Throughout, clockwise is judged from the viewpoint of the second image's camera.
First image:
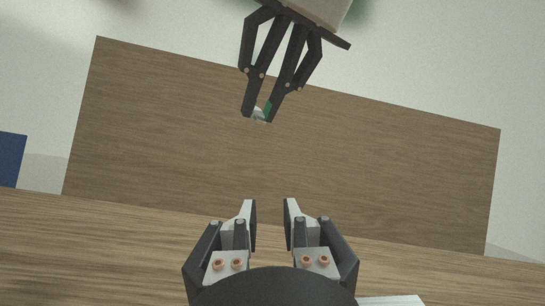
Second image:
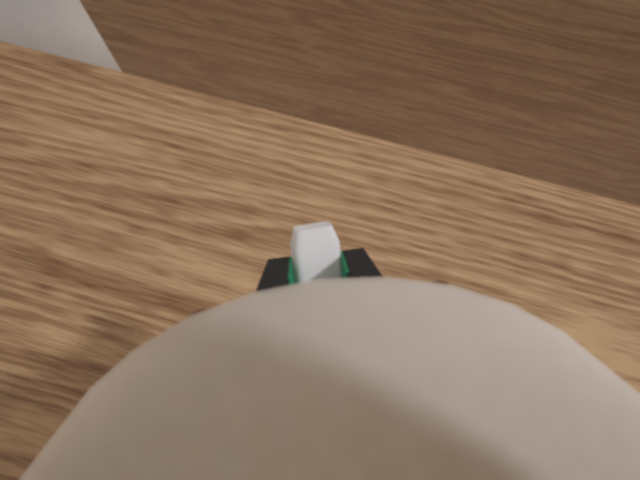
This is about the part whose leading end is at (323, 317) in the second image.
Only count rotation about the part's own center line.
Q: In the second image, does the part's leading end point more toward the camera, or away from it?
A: away

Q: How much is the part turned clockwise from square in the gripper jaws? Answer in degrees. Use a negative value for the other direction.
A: -10

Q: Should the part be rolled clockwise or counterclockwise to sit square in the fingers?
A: clockwise
